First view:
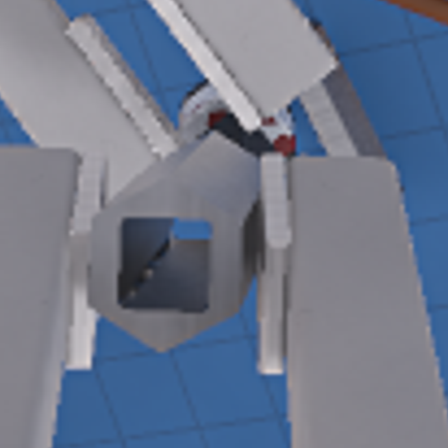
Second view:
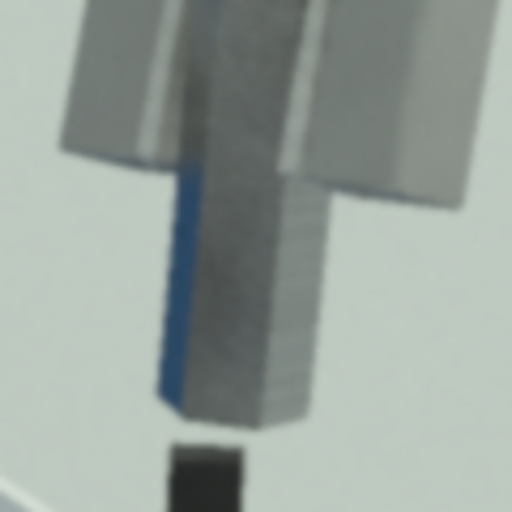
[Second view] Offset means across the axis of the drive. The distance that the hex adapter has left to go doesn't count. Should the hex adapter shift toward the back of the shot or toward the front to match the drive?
Toward the back

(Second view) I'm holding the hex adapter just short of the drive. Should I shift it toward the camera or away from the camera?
I should shift it away from the camera.

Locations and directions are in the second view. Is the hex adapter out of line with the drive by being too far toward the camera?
Yes

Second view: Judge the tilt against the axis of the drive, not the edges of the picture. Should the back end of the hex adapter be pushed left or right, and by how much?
Left, 2°

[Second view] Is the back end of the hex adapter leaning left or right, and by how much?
Right, 2°

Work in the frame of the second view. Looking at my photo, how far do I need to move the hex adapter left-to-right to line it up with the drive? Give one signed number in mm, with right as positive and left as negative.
-1.8 mm

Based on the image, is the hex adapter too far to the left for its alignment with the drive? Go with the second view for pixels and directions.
No

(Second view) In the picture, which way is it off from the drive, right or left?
right

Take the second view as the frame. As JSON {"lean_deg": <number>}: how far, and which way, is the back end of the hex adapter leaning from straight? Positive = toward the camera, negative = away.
{"lean_deg": 4}

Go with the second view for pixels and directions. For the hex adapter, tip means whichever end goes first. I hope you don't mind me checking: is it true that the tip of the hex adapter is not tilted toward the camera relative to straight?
Yes

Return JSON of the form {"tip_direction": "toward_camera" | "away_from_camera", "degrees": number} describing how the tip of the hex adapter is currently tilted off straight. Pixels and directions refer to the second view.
{"tip_direction": "away_from_camera", "degrees": 4}
